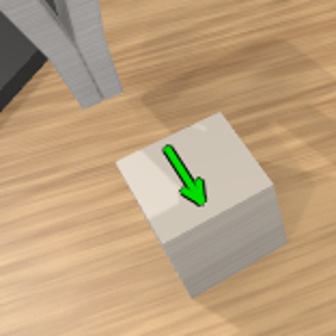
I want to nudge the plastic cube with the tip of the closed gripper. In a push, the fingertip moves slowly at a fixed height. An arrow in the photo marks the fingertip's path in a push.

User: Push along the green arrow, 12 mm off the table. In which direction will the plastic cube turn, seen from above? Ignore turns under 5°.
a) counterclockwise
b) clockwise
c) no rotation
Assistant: c
